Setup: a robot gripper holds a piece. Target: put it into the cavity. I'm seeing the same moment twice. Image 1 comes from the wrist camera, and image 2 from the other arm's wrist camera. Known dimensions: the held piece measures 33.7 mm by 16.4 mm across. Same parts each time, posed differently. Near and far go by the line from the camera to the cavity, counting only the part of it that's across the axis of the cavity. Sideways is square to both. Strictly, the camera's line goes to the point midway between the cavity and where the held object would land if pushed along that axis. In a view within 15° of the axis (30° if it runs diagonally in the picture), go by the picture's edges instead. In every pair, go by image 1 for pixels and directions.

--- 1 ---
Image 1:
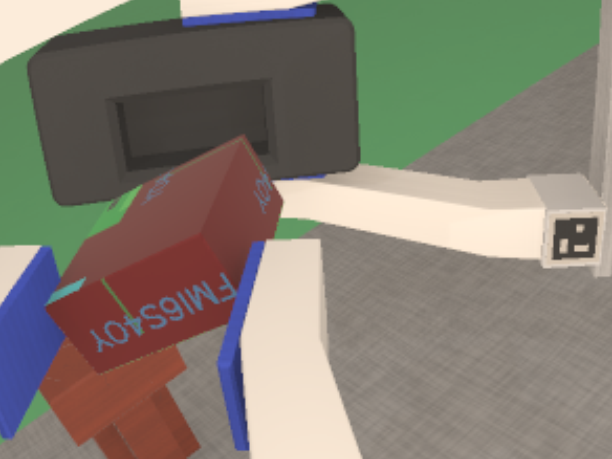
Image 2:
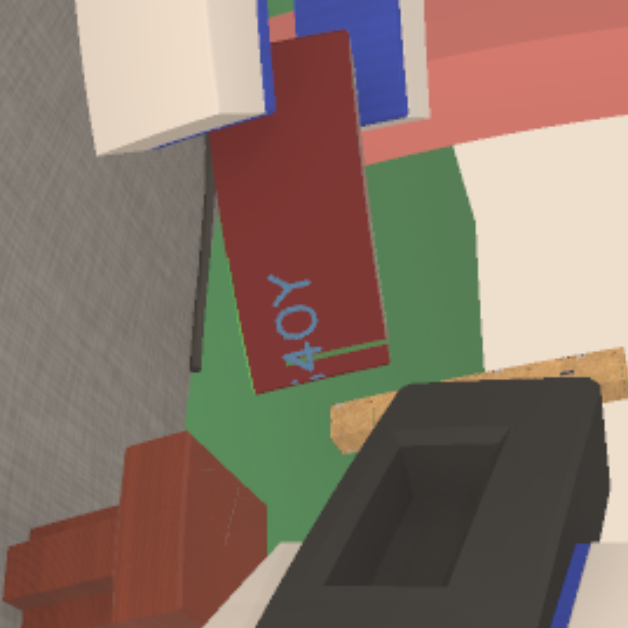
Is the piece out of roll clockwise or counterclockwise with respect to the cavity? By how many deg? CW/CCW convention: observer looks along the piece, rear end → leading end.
Counterclockwise, 24°
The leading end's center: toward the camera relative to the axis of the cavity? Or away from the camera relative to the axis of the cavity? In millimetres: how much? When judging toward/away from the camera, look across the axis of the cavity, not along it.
Away, 6.8 mm
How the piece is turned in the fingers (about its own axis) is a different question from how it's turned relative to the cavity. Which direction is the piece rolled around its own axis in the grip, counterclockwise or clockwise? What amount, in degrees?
Counterclockwise, 24°
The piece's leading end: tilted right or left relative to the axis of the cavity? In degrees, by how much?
Right, 11°
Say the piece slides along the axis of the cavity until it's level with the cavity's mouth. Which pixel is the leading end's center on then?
(198, 159)
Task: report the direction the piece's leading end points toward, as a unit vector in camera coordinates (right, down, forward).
[0.00, -0.53, 0.85]

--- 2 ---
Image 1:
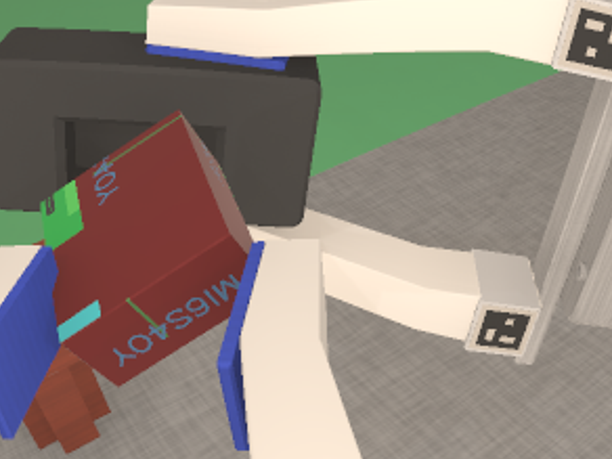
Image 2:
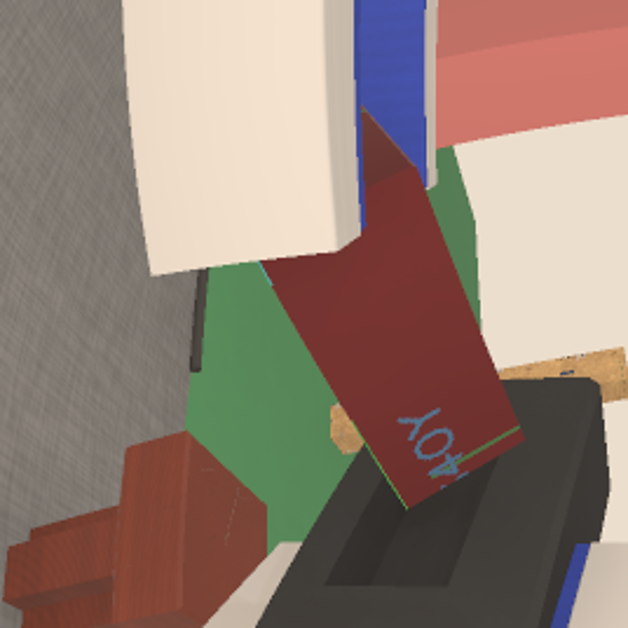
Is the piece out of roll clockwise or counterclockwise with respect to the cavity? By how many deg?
Counterclockwise, 34°
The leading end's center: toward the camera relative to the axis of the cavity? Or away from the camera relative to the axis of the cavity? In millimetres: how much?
Toward, 4.9 mm
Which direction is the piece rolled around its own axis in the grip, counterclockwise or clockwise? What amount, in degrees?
Counterclockwise, 19°
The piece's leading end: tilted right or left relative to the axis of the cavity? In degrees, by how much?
Left, 18°
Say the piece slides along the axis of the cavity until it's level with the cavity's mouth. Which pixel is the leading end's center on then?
(140, 144)
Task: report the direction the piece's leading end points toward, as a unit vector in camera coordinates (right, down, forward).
[-0.42, -0.64, 0.64]

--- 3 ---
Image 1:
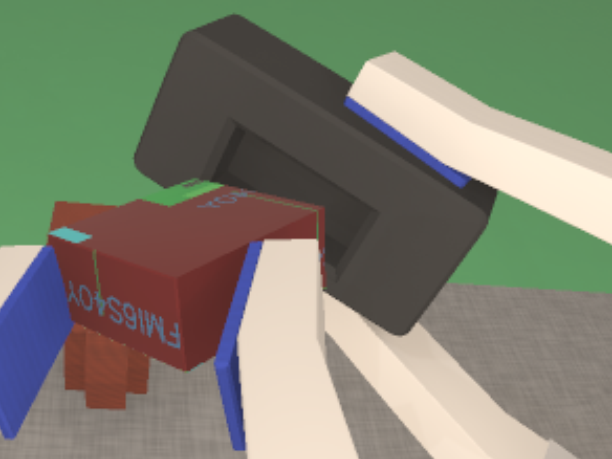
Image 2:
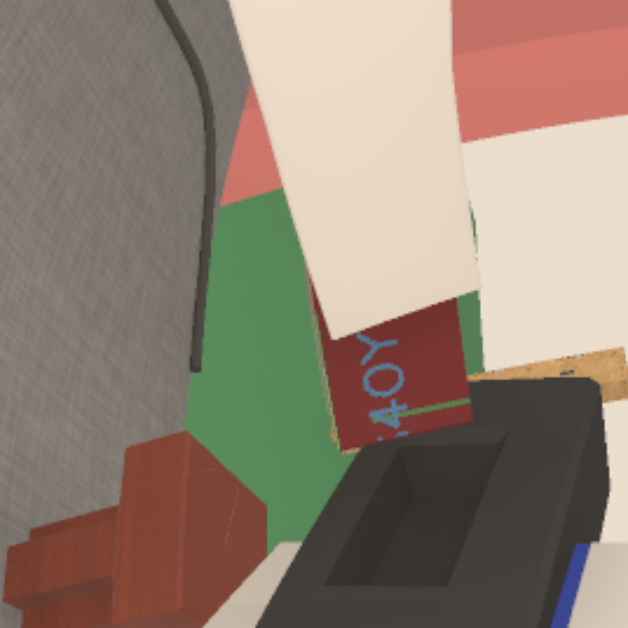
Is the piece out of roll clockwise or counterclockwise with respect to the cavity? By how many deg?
Counterclockwise, 30°
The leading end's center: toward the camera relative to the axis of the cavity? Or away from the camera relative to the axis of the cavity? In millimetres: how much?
Away, 0.2 mm
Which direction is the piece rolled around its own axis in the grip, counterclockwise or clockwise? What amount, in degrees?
Clockwise, 3°
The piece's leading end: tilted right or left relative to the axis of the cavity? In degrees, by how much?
Right, 15°
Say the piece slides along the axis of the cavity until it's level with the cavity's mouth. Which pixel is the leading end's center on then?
(283, 203)
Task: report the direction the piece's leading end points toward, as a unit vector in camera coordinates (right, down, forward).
[0.50, -0.32, 0.80]

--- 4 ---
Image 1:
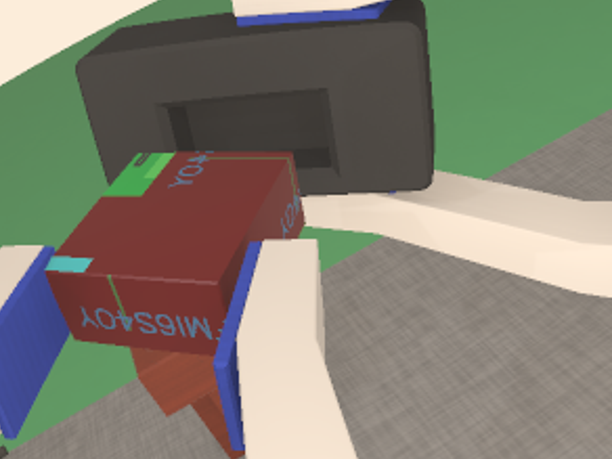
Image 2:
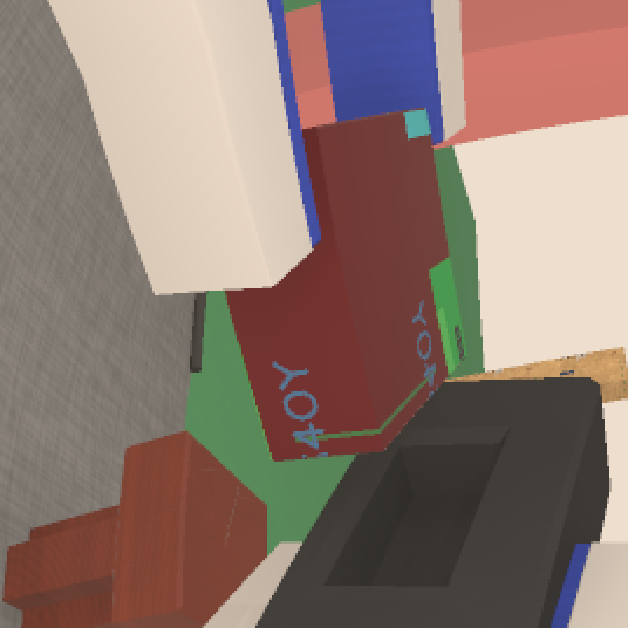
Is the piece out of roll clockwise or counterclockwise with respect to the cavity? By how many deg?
Clockwise, 1°
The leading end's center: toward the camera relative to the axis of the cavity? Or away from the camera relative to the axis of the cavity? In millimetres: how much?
Away, 4.0 mm
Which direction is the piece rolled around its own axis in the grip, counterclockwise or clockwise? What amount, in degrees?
Counterclockwise, 4°
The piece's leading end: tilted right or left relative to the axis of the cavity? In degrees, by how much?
Right, 4°
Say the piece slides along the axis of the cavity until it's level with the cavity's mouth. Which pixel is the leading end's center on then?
(238, 154)
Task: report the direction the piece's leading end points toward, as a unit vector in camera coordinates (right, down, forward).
[0.19, -0.61, 0.77]

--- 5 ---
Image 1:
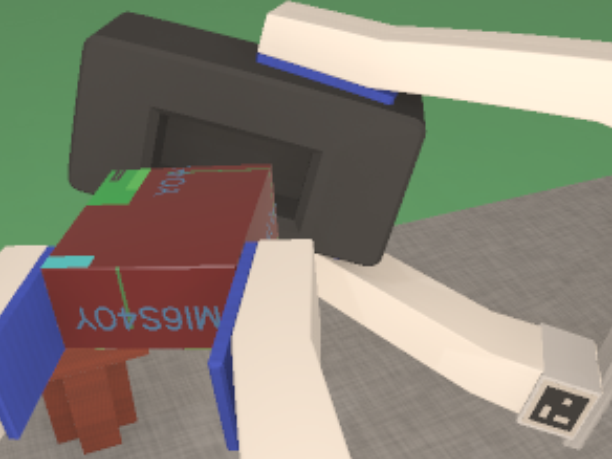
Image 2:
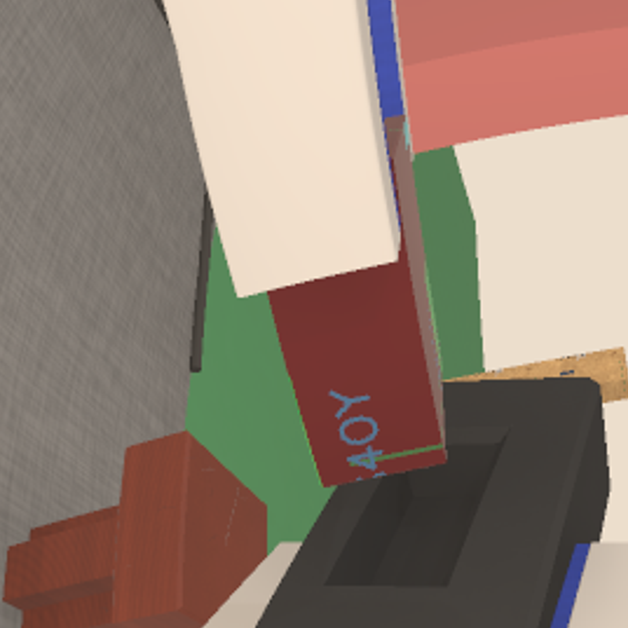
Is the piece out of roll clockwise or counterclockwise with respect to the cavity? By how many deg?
Counterclockwise, 18°
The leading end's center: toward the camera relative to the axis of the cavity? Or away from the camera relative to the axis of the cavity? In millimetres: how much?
Away, 3.4 mm
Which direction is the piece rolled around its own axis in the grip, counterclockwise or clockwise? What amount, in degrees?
0°
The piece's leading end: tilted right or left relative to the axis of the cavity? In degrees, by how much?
0°
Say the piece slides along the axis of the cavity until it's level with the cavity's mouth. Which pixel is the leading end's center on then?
(207, 177)
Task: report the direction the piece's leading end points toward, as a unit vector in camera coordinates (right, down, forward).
[0.00, -0.51, 0.86]

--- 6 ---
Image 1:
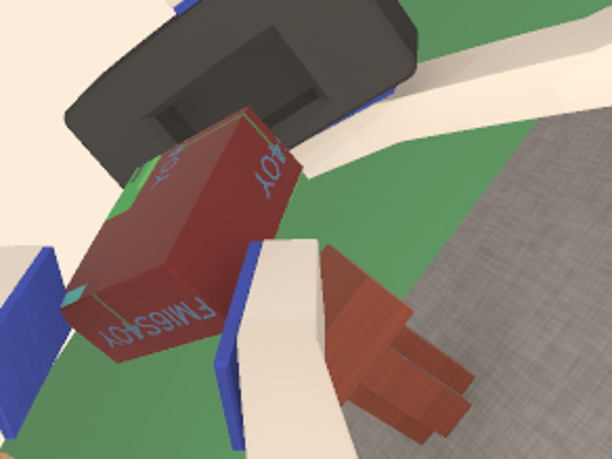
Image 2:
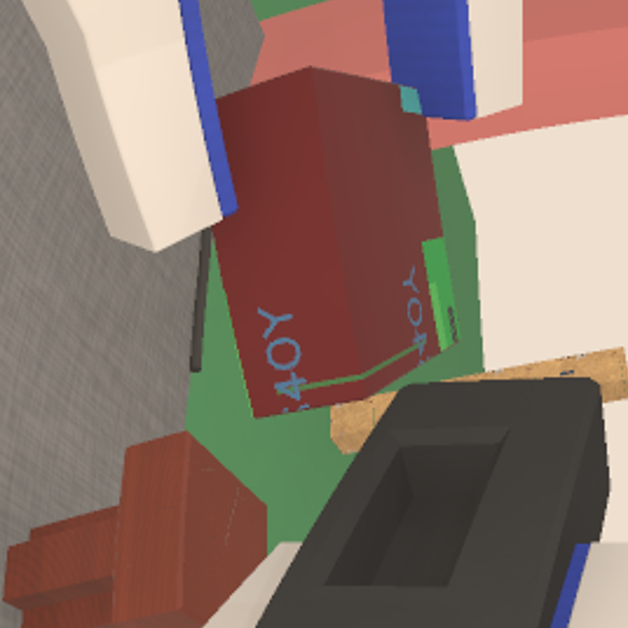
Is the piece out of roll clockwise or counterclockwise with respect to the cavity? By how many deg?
0°
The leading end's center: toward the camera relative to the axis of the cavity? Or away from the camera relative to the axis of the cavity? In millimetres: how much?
Away, 2.5 mm
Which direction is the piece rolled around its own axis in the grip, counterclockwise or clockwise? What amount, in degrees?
Counterclockwise, 34°
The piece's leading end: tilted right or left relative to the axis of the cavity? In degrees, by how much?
Right, 1°
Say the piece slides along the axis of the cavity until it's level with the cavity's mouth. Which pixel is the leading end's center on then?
(237, 124)
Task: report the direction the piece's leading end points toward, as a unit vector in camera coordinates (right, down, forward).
[0.19, -0.73, 0.65]
